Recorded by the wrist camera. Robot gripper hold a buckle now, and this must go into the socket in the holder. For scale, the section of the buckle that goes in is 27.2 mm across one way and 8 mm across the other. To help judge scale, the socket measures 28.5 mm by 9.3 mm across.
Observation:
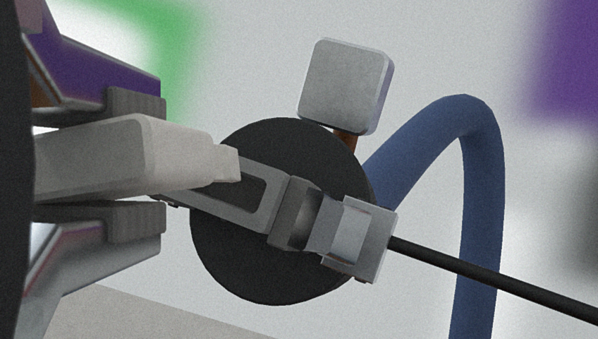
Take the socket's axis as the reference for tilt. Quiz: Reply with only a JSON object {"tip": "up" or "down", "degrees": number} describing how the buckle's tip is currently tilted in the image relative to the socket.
{"tip": "up", "degrees": 8.2}
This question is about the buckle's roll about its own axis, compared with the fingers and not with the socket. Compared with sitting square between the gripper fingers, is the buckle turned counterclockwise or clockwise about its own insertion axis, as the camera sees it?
Counterclockwise
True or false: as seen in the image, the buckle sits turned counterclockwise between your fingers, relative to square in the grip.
True
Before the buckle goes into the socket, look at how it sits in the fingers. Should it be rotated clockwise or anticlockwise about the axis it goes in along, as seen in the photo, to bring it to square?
It should be rotated clockwise.
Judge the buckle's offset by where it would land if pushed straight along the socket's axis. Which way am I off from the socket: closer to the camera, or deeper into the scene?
Deeper into the scene.
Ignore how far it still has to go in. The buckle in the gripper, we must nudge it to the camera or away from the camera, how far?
To the camera, 2.1 mm.
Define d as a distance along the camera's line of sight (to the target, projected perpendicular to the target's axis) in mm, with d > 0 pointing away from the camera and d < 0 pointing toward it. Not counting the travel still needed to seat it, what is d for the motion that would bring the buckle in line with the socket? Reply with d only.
-2.1
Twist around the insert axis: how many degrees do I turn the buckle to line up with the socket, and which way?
26.8°, clockwise
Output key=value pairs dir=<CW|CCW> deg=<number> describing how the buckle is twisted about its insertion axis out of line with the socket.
dir=CCW deg=26.8
